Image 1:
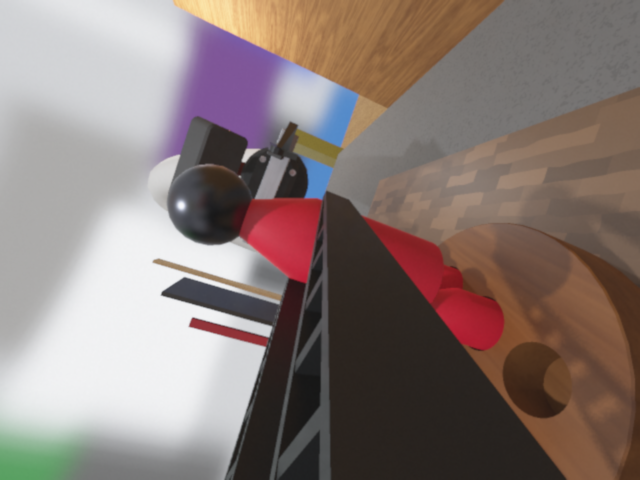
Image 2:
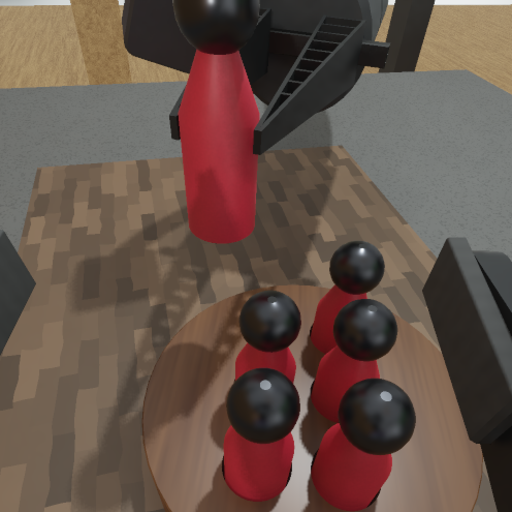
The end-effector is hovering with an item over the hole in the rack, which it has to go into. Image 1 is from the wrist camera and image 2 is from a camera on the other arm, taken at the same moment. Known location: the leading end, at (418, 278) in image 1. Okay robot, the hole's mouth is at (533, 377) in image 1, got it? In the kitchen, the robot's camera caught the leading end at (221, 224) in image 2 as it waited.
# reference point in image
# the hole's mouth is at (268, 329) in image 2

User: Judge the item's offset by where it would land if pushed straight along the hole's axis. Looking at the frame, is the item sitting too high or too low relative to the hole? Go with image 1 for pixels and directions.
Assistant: Too high
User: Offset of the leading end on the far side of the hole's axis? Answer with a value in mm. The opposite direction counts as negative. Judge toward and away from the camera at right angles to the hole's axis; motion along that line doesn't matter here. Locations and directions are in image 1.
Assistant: -6.5
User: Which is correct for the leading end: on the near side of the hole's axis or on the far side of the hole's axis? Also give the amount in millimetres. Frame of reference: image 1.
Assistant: 6.5 mm to the near side
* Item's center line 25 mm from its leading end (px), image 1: (351, 254)
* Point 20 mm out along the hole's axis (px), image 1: (493, 365)
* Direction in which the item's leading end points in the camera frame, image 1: [0.92, 0.33, 0.21]
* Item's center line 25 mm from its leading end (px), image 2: (220, 164)
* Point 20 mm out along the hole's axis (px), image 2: (271, 302)
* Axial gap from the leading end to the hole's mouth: 64.8 mm
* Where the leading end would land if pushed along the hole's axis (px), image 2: (224, 330)
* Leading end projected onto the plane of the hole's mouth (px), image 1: (561, 328)
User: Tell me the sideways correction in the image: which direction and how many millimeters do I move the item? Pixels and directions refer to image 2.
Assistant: Right, 22.4 mm
